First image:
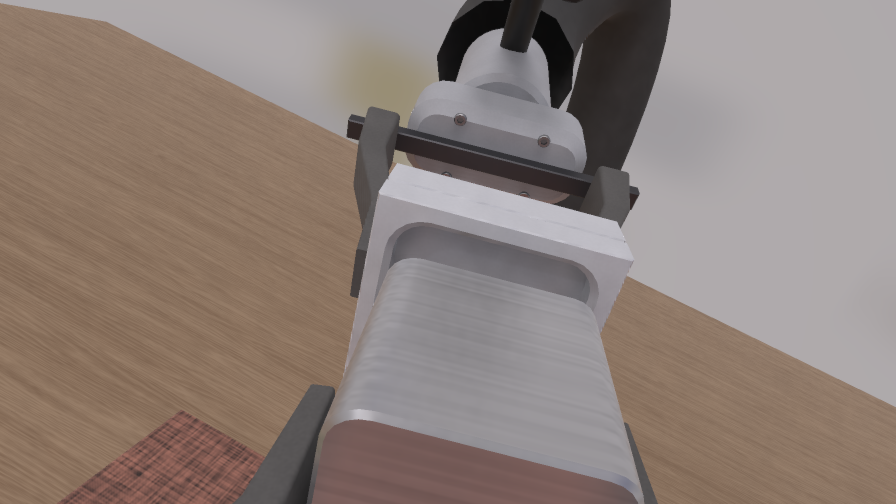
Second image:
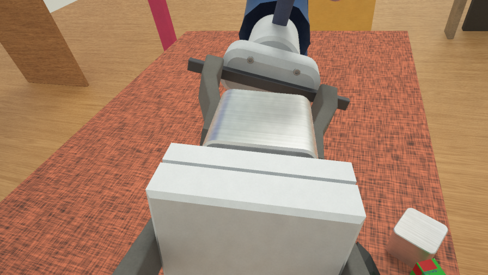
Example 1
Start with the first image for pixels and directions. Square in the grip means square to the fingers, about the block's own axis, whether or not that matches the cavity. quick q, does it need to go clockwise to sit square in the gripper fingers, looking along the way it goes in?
no
